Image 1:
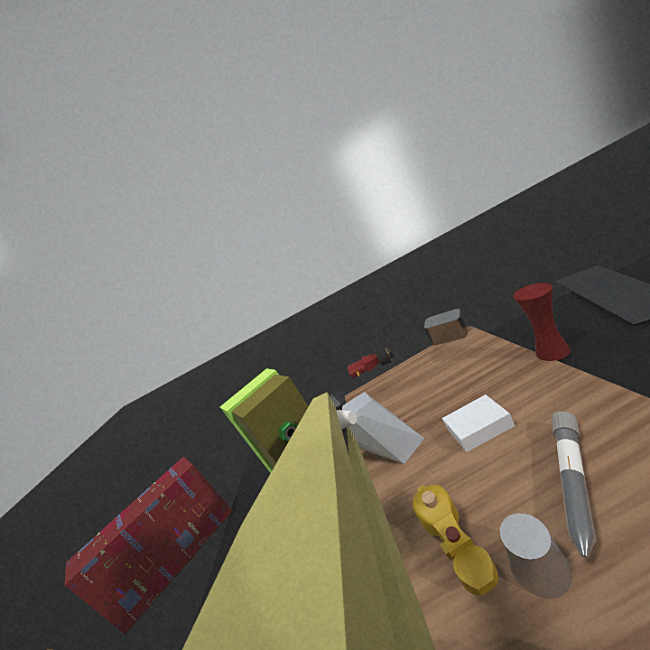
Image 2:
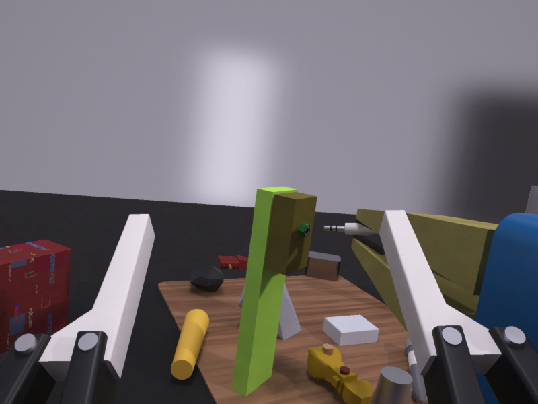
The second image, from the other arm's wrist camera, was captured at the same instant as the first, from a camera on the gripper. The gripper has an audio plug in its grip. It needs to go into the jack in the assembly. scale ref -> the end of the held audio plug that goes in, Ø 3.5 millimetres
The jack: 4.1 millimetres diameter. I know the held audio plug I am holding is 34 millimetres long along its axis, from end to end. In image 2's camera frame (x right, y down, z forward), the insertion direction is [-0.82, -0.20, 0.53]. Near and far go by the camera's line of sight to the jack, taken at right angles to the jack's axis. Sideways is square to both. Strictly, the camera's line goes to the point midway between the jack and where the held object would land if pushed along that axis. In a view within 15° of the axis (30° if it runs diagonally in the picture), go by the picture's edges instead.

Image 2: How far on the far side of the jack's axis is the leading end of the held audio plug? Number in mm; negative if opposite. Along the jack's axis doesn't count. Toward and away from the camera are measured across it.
2.8
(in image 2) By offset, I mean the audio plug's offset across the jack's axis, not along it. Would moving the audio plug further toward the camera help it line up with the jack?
Yes
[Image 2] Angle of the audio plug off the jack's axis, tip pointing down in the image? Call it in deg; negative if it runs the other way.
13
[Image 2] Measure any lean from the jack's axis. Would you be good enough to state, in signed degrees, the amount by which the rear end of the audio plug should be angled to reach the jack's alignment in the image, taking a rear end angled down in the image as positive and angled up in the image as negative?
+13°
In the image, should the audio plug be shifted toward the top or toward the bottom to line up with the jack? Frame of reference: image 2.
Toward the bottom
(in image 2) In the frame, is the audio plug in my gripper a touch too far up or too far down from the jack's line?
up
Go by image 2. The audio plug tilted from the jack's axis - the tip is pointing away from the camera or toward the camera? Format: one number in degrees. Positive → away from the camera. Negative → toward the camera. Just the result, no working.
-13
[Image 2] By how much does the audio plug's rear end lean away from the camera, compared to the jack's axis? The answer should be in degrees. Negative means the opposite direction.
13
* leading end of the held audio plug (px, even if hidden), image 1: [302, 425]
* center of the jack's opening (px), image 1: [290, 432]
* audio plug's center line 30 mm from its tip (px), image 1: [345, 418]
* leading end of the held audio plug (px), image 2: [324, 228]
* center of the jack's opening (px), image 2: [307, 230]
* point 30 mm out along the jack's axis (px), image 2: [348, 242]
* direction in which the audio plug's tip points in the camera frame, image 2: [-0.95, -0.01, 0.31]
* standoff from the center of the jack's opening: 10.2 mm
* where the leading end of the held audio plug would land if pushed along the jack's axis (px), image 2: [310, 224]
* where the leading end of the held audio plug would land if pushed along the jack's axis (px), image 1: [292, 421]
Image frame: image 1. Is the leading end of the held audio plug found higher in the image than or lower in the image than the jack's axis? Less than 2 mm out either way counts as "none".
higher
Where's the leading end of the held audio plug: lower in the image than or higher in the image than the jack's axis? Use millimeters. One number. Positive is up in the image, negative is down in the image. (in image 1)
5.1
